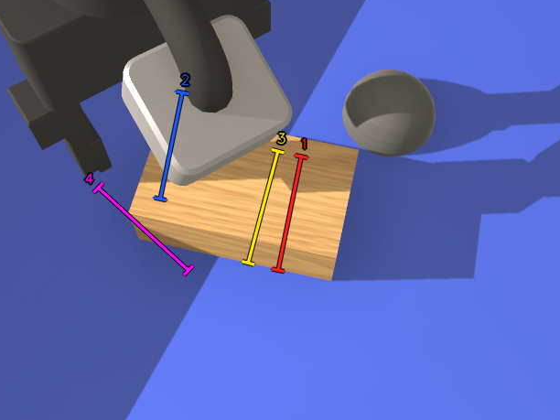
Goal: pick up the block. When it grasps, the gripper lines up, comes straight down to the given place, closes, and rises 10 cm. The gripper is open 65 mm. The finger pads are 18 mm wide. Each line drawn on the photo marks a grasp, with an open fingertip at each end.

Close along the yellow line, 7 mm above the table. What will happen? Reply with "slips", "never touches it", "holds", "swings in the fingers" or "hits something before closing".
holds
